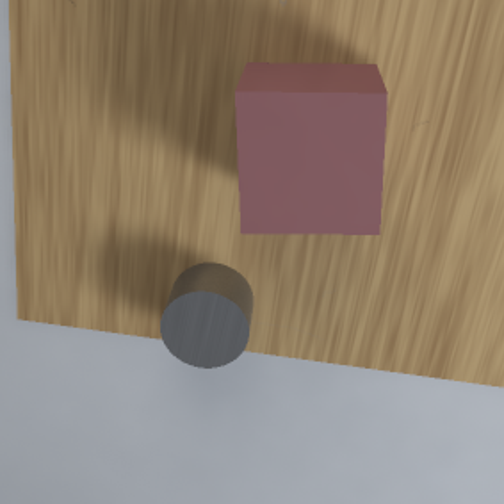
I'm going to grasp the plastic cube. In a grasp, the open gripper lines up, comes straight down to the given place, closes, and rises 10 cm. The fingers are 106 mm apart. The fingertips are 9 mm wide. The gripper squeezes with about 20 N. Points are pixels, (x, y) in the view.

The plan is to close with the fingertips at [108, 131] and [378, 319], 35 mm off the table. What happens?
It slips out as the fingers close.
